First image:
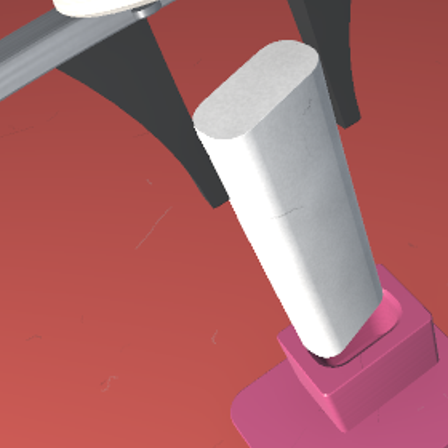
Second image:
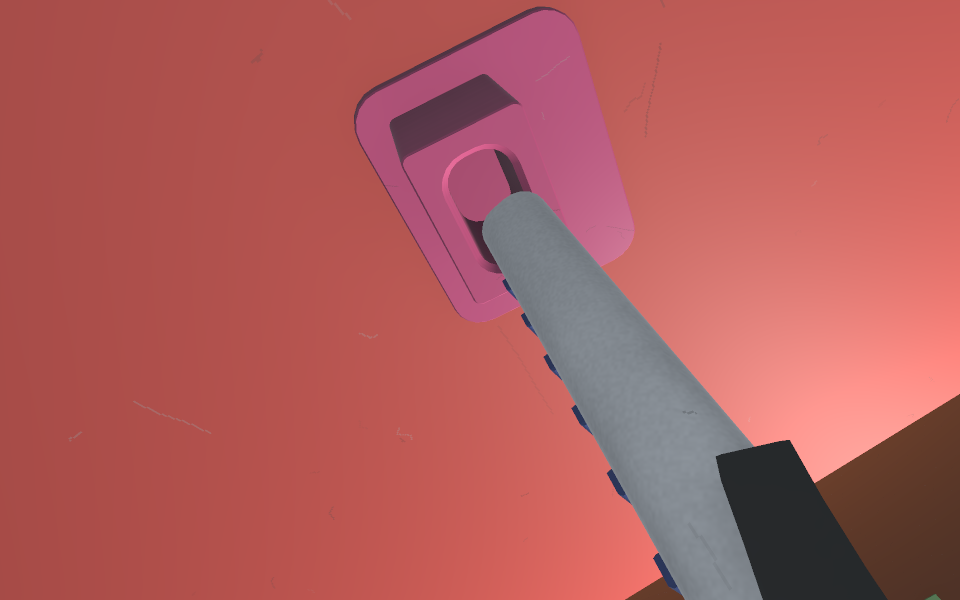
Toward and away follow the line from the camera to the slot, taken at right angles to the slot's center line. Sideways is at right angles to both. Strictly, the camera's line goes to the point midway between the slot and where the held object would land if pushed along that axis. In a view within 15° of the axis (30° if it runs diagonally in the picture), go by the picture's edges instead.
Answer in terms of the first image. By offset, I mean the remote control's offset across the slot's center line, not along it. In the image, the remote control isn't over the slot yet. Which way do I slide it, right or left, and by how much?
Right, 2.2 mm
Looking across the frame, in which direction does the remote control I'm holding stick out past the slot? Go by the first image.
To the left.
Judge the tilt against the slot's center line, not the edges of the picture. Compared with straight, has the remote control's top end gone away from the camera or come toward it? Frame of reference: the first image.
Toward
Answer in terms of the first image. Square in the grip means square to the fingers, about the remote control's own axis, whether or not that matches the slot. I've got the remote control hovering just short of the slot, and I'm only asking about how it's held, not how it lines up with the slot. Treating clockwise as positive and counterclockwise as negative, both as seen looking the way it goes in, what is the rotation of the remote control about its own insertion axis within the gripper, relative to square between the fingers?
-17°
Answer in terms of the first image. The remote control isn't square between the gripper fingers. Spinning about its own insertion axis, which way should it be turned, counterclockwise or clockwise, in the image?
clockwise
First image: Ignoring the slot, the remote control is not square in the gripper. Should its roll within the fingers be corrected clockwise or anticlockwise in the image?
Clockwise
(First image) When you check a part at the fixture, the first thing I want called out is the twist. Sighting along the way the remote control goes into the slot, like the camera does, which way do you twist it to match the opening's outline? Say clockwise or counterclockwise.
clockwise
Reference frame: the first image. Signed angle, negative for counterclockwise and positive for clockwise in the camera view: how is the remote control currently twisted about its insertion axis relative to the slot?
-16°
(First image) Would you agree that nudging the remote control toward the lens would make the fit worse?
Yes
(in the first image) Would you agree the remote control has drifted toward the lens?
Yes
